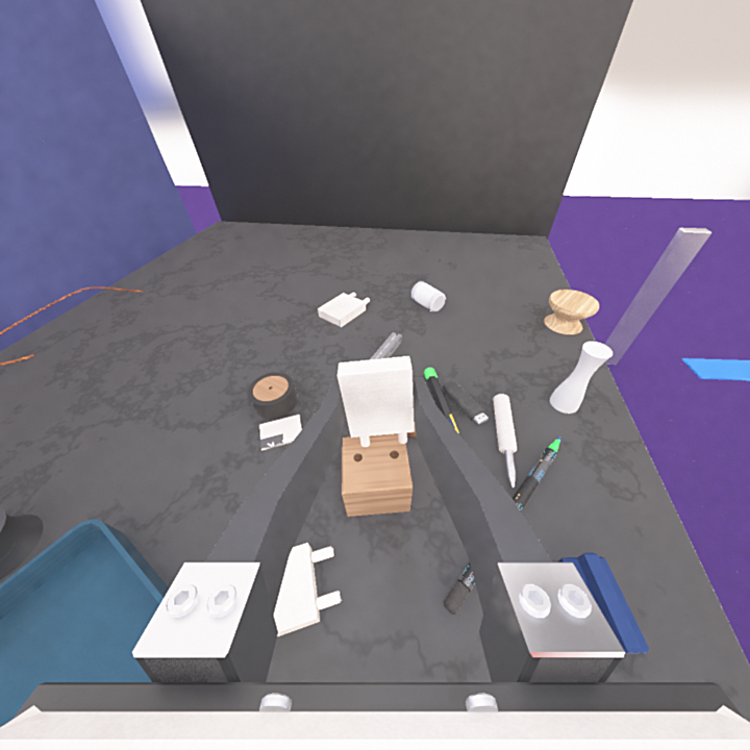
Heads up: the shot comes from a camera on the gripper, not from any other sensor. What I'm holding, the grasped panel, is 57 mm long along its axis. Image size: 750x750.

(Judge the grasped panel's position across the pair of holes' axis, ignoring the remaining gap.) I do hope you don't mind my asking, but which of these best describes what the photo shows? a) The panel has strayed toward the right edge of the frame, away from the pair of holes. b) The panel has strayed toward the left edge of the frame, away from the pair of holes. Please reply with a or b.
a
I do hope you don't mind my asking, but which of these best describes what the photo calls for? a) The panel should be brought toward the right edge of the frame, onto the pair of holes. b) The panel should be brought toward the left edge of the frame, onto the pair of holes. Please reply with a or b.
b
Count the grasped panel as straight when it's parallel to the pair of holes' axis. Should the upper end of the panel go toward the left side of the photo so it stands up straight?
No
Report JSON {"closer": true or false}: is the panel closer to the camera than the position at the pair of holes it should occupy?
{"closer": false}
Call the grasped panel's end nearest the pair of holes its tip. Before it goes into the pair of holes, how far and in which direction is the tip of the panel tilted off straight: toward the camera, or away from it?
9° toward the camera
